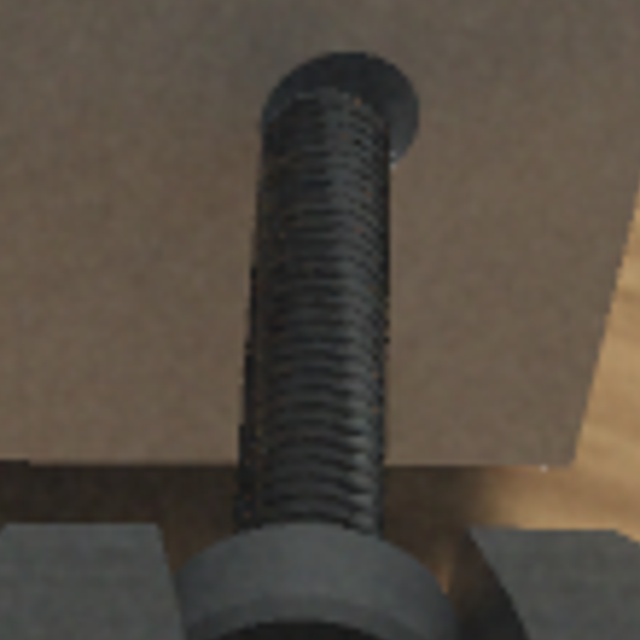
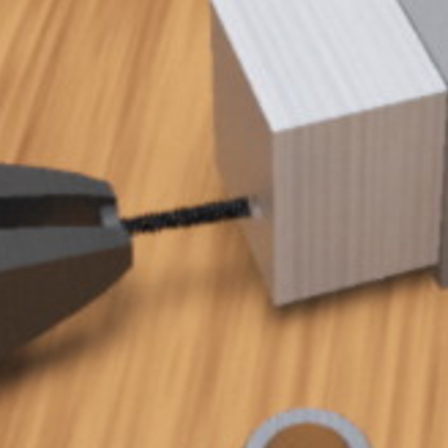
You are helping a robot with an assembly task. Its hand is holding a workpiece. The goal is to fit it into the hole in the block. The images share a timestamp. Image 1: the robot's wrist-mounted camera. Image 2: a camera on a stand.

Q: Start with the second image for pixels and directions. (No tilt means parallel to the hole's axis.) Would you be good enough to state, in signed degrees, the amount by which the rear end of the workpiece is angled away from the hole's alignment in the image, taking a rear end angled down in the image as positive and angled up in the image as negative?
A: -4°
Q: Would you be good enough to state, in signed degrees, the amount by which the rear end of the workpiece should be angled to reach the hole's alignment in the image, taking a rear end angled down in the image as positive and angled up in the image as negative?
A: +4°
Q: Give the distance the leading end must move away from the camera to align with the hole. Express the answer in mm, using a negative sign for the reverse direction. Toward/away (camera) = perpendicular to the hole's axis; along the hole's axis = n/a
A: -0.6
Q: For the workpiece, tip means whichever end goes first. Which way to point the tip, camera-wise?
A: Away from the camera.
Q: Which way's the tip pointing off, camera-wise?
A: Toward the camera.
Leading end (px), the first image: (325, 143)
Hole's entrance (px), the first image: (339, 122)
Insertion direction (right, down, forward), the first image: [0.00, -0.74, 0.68]
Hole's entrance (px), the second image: (256, 207)
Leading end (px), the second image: (249, 206)
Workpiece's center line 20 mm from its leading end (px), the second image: (169, 220)
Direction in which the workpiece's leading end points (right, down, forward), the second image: [0.97, -0.13, 0.19]
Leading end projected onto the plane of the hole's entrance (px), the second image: (255, 205)
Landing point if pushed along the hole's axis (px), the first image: (322, 123)
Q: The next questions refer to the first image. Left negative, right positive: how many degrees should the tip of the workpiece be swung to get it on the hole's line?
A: -7°
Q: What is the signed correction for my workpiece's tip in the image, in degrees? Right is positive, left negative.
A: -7°
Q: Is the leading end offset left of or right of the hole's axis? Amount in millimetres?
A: 0.8 mm left
